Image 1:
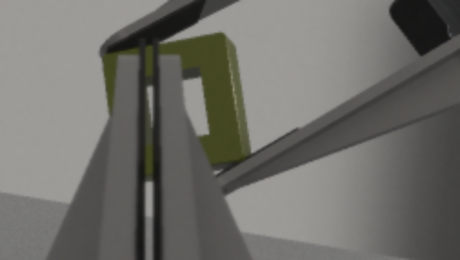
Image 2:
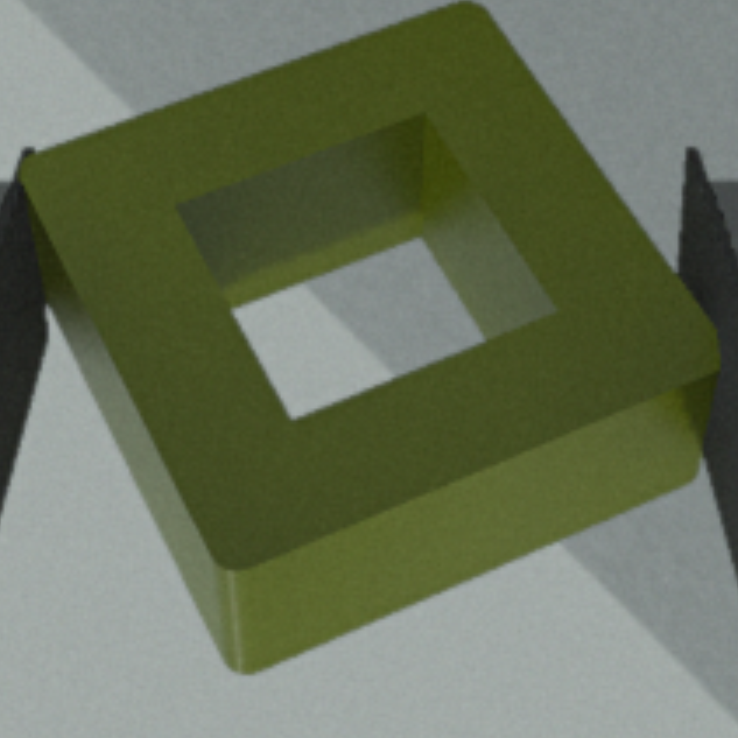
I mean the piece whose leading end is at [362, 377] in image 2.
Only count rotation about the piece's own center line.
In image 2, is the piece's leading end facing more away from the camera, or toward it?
Away

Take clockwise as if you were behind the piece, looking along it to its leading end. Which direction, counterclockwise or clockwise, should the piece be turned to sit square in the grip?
Clockwise
